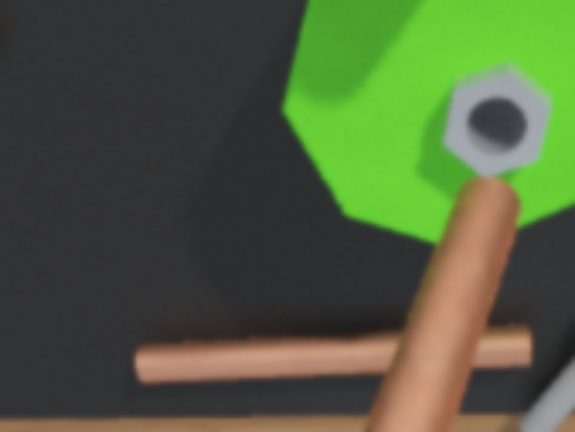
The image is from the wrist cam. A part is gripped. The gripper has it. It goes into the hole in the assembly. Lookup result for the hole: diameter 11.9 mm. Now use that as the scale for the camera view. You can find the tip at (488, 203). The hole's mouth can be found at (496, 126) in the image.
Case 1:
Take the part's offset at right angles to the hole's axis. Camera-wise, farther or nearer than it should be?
Nearer

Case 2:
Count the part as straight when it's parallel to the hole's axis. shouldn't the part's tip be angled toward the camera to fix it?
no

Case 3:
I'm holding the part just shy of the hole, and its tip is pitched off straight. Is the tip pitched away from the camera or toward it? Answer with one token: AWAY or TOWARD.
TOWARD

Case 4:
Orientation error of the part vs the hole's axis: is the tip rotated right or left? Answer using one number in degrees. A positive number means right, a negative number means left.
10

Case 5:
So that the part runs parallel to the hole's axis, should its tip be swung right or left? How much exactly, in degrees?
left, 10°
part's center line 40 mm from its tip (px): (426, 378)
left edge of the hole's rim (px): (465, 125)
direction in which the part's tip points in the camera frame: [0.32, -0.71, 0.62]
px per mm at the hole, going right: 5.2
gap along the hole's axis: 39 mm
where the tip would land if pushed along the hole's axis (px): (495, 117)
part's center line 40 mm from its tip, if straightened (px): (479, 332)
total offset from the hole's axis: 2 mm
